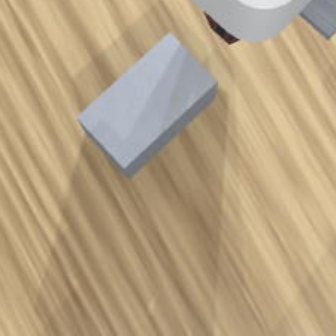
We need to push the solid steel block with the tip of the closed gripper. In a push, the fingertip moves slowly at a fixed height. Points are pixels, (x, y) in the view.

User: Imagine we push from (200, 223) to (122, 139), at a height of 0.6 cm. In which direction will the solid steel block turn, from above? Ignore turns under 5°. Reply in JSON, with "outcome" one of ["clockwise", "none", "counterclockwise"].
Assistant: {"outcome": "clockwise"}
